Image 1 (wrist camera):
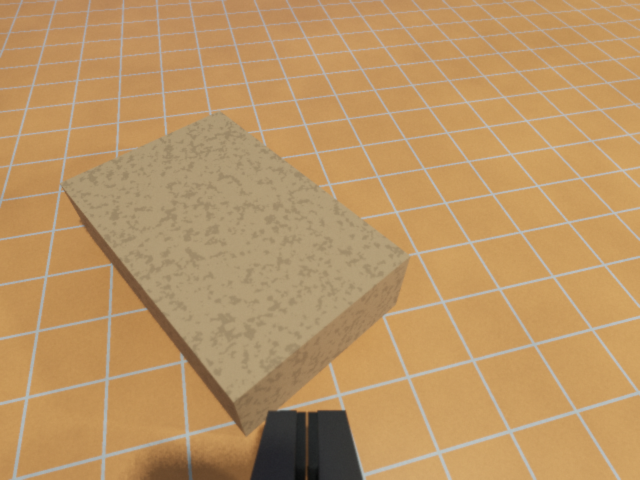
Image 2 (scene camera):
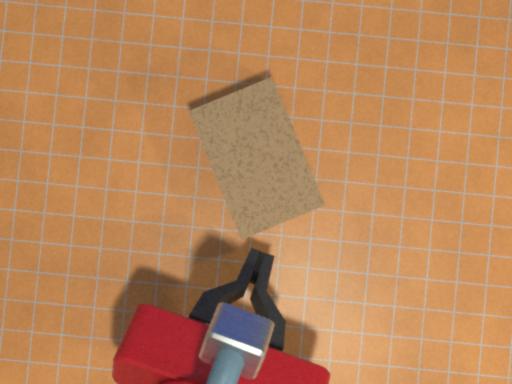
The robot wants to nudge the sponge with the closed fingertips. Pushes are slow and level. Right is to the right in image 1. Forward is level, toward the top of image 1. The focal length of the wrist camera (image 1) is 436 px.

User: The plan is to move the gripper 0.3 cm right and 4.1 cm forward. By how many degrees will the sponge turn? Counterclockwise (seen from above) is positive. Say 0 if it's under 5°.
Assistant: 14
